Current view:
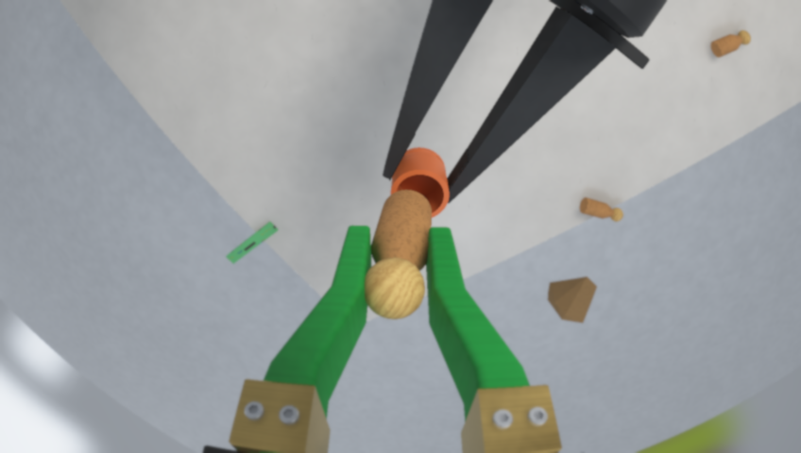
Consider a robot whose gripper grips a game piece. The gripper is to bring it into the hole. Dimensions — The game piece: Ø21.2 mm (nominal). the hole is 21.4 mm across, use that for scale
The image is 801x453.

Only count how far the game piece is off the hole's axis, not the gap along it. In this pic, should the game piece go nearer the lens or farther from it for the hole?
Nearer

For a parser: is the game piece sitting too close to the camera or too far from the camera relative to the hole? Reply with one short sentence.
It is too far from the camera.

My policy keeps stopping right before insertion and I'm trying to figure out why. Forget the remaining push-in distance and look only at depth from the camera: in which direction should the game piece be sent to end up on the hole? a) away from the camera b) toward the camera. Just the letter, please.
b

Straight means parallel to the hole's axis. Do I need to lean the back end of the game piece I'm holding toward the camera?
No.

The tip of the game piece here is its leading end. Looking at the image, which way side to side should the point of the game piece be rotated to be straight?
Left

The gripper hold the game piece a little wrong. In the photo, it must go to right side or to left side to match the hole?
Right side

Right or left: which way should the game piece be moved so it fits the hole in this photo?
right
